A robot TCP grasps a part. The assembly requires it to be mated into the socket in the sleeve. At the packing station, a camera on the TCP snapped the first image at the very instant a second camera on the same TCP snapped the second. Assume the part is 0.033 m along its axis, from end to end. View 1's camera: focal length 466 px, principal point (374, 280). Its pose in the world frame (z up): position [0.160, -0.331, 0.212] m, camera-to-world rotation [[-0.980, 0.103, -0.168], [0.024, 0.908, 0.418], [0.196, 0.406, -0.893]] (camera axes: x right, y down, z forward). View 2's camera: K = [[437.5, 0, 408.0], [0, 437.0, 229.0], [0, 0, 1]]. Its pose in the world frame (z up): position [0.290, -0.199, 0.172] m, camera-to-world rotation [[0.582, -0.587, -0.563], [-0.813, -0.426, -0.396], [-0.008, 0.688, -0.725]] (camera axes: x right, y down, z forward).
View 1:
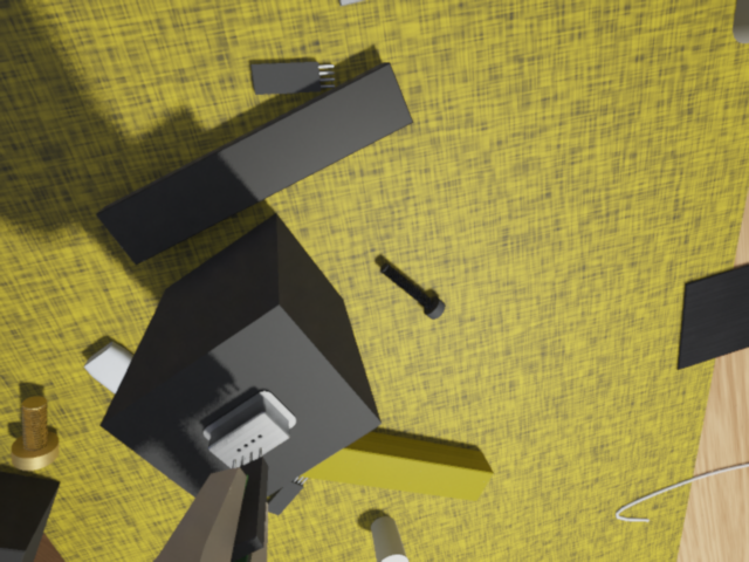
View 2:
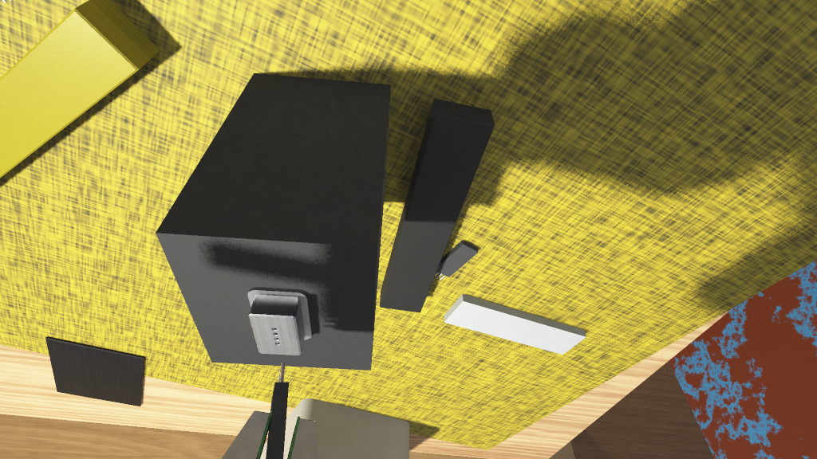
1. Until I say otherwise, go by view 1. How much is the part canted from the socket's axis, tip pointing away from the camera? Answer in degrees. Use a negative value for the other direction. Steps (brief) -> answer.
If it were straight, the part would be seen about 44° from end-on
It's seen about 36° from end-on
Its back end leans 44 - 36 = 8° towards the camera, so its tip points away from the camera
Answer: +8

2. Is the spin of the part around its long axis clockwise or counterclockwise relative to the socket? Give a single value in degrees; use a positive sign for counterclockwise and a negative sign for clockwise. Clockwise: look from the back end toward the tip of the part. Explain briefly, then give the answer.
Across its tip, its midline runs from (233, 461) to (262, 448)
Matched to the socket, that would run from (234, 463) to (260, 446)
So it's rolled about 12° clockwise
Answer: -12

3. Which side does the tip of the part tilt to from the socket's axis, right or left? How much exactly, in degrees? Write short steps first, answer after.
Tip at (247, 454)
30 mm back along its center line: (236, 543)
If it were straight, that would be at (241, 557)
The difference has a component of 5.5 px left
At about 4.86 px/mm, that's 5.5 / 4.86 = 1.1 mm
Its back end leans asin(1.1 / 30) = 2° that way, so its tip points right
Answer: 2 degrees right

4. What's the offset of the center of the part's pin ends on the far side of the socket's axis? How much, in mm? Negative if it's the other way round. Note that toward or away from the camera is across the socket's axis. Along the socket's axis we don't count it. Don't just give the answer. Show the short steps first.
View 1: tip at (247, 454), socket at (249, 443)
View 2: tip at (281, 369), socket at (276, 336)
Let g be the gap along the axis, d the offset away from view 1's camera, and s the offset to the right in view 1
s ≈ -0.3 mm
In view 1 it looks 2.9 mm out along the axis: 0.68 g + 0.74 d = 2.9
In view 2 it looks 8.3 mm out along the axis: 0.86 g - 0.23 d + 0.46 s = 8.3
Solving: g = 8.7 mm, d = -4.1 mm
Answer: -4.1
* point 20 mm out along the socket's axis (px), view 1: (246, 499)
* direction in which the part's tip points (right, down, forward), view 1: [-0.18, -0.28, 0.94]
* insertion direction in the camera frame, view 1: [-0.20, -0.41, 0.89]
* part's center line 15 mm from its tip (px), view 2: (277, 424)
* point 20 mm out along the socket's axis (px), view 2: (258, 404)
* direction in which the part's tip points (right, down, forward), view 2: [-0.11, -0.73, 0.67]
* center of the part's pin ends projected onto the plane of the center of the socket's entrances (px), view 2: (288, 341)
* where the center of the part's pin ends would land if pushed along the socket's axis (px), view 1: (249, 432)
